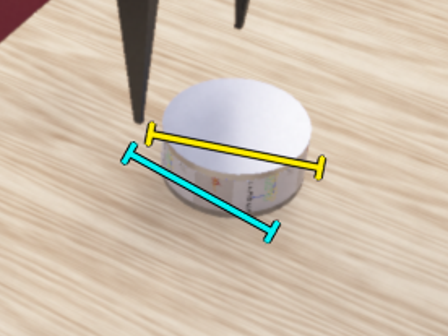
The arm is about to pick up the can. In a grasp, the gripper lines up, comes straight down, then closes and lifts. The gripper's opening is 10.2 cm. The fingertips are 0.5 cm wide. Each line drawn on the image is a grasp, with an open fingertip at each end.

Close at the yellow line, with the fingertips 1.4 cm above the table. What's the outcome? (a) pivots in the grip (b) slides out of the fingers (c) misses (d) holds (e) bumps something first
d
